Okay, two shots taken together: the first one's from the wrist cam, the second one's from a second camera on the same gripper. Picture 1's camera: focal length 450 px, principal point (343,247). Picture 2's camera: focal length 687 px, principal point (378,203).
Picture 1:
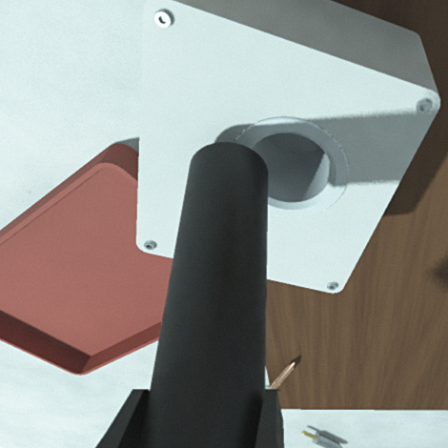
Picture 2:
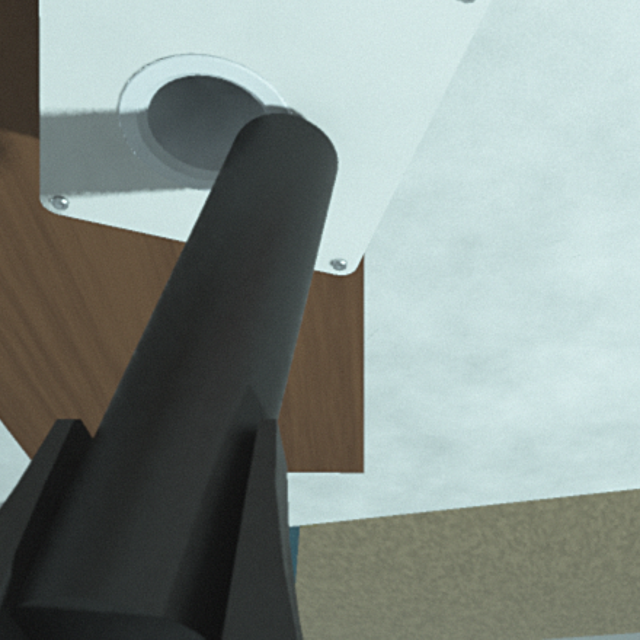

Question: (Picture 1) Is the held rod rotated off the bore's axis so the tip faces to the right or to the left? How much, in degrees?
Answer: left, 7°
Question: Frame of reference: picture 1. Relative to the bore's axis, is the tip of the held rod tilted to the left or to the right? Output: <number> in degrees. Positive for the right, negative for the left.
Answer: -7
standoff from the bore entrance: 5.8 mm
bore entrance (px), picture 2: (208,131)
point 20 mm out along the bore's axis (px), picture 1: (283,208)
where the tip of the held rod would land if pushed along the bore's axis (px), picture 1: (232,163)
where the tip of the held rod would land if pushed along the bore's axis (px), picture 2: (287,144)
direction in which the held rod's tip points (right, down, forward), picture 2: [0.09, -0.61, 0.78]
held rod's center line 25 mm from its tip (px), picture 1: (224,227)
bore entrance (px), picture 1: (288,173)
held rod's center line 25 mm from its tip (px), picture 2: (262,224)
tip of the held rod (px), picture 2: (285,159)
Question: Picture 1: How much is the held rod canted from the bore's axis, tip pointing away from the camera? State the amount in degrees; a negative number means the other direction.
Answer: -5
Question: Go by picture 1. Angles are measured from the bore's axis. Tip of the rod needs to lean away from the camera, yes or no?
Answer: Yes
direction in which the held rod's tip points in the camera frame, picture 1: [-0.09, -0.78, 0.62]
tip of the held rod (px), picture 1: (229,172)
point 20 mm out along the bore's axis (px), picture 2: (192,186)
